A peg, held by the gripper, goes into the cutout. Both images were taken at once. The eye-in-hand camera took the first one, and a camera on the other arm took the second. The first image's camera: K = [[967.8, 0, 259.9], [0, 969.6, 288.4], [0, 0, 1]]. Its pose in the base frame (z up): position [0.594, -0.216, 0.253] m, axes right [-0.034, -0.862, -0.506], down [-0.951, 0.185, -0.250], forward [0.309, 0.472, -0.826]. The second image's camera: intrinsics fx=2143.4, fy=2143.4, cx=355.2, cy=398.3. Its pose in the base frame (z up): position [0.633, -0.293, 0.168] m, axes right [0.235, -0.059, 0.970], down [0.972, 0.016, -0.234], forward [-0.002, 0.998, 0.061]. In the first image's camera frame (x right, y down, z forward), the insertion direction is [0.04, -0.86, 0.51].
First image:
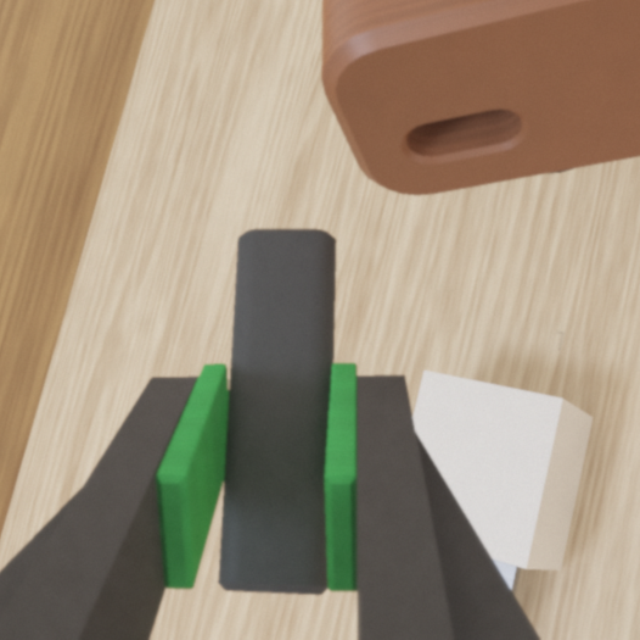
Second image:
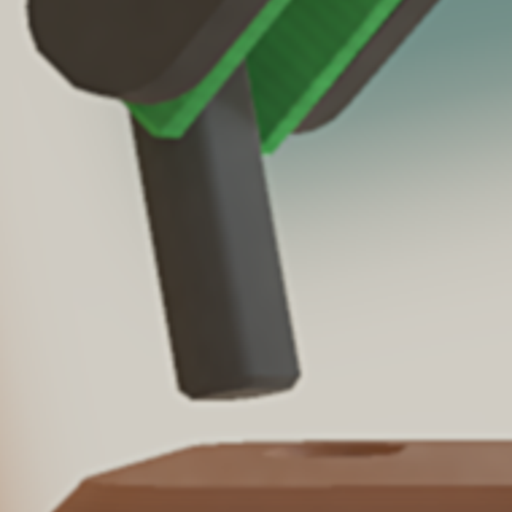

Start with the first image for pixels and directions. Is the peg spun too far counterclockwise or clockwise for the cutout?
Clockwise

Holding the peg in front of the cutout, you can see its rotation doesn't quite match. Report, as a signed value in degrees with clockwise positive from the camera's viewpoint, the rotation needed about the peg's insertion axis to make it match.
-15 degrees

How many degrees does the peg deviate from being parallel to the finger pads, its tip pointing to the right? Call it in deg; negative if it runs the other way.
1

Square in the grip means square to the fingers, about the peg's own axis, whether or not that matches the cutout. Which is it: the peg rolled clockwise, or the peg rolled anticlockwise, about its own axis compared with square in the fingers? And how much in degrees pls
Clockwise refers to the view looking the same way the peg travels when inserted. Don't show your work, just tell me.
0°

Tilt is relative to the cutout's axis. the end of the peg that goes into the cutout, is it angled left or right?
right

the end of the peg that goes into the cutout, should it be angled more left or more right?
left

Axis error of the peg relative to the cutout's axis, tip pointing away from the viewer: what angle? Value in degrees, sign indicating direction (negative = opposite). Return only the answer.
-11

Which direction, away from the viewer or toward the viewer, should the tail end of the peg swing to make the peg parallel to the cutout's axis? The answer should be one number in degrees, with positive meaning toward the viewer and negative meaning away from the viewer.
11

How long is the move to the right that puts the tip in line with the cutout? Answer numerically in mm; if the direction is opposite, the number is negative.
17.6

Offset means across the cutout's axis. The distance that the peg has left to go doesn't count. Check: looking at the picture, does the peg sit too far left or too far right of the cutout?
Too far left

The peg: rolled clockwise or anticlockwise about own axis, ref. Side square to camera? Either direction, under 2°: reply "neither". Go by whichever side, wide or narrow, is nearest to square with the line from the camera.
anticlockwise

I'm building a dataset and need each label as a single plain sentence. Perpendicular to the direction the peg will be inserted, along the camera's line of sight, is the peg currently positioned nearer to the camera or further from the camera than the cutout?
It is positioned further from the camera.

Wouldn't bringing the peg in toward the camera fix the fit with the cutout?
Yes
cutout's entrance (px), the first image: (463, 137)
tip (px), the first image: (287, 235)
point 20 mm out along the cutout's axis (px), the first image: (480, 327)
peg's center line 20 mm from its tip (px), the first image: (279, 423)
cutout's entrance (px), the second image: (337, 450)
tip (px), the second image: (243, 395)
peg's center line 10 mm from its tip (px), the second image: (212, 222)
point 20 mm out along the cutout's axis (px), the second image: (333, 22)
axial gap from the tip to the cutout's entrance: 2.0 mm
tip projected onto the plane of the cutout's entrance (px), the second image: (243, 430)
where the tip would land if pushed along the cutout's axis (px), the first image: (287, 219)
